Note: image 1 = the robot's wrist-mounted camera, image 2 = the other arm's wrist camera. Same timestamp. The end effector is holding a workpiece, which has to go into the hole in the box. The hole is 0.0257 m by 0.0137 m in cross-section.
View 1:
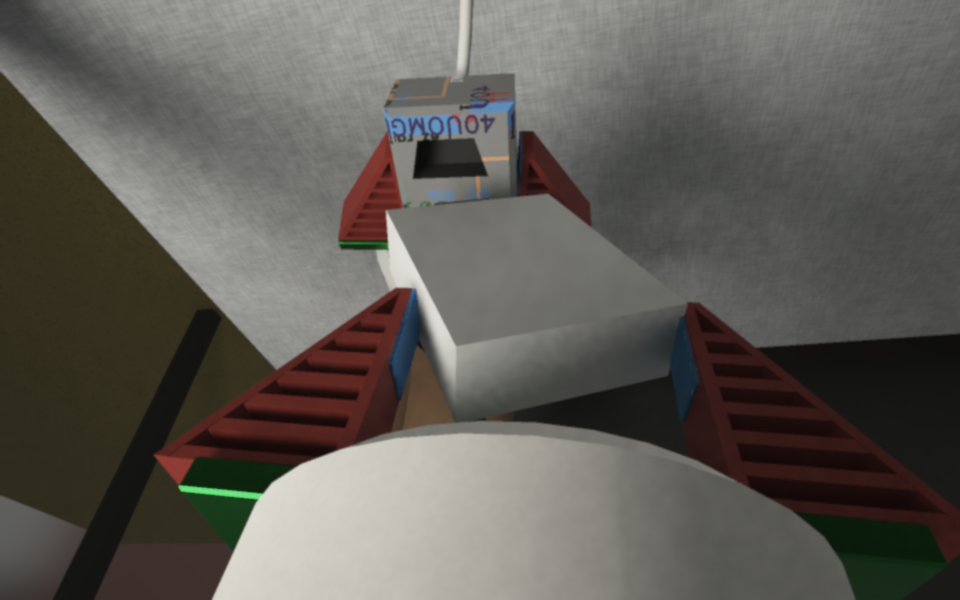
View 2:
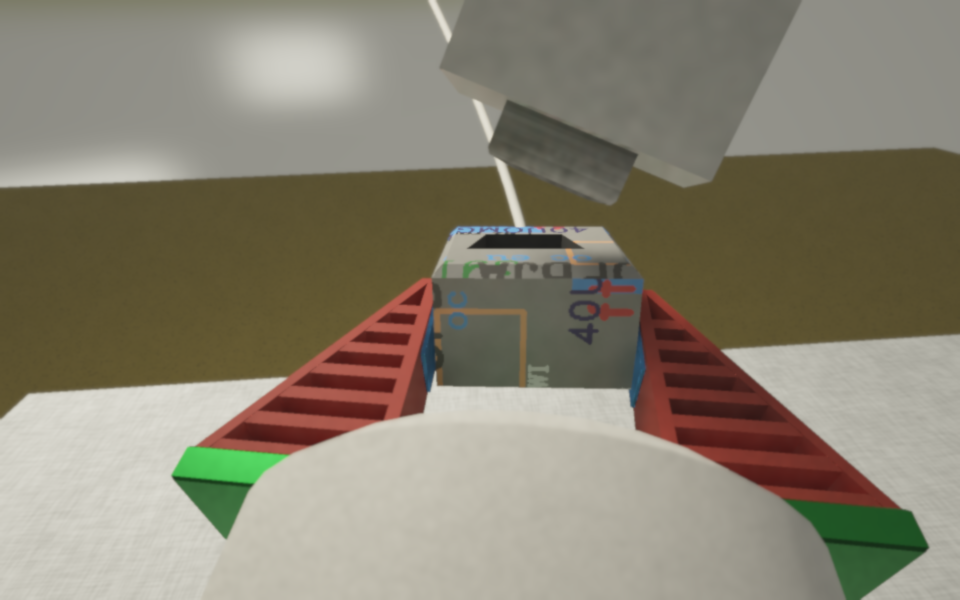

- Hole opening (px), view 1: (447, 158)
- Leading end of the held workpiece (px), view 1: (460, 219)
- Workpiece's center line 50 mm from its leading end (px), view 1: (521, 296)
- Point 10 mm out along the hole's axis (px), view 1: (444, 174)
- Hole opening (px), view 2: (524, 241)
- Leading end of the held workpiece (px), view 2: (549, 181)
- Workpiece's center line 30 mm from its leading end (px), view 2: (617, 26)
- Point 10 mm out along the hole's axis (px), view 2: (525, 197)
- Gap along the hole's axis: 15.2 mm
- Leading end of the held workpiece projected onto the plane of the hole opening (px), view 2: (546, 257)
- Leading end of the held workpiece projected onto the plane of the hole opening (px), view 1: (464, 194)
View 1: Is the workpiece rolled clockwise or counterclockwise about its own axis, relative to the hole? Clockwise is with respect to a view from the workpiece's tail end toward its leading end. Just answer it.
Clockwise
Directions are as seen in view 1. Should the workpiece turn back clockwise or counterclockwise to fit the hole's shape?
counterclockwise
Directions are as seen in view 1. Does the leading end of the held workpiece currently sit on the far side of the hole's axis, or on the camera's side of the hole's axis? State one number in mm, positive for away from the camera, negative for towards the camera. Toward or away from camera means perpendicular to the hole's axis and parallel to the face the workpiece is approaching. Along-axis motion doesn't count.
12.0
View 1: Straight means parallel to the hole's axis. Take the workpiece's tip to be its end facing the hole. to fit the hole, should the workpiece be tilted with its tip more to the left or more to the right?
right
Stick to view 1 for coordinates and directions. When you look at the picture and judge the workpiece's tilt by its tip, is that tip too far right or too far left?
The tip is too far left.
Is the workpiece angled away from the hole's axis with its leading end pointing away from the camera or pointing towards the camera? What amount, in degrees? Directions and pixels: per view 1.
Away, 15°
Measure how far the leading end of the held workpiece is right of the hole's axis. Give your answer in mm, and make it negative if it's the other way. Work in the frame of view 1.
7.4
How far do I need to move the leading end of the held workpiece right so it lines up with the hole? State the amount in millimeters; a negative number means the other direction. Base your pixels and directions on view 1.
-7.4
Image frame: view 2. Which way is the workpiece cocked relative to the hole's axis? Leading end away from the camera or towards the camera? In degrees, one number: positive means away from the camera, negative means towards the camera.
-11
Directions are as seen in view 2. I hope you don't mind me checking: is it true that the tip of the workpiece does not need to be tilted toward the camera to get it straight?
Yes
